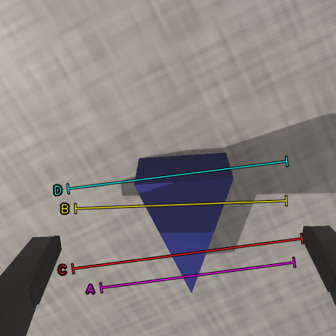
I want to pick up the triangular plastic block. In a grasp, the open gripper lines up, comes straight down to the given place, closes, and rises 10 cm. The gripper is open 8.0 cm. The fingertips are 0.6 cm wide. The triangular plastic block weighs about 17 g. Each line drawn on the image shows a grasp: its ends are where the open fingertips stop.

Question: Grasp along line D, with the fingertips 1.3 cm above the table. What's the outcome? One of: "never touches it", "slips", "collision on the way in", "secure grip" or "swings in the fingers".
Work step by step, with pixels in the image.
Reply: Open fingertips: [68, 188] and [286, 161]
Way in: clear.
The fingers overlap it by 1.2 cm from their tips.
Width at the pads: 3.3 cm
Once gripped, the pads press on it about 10° from head-on.
Weight: about 17 g
Center of mass: [185, 205], 1.4 cm horizontally from the middle of where it's gripped
The pads can hold that.
Answer: secure grip
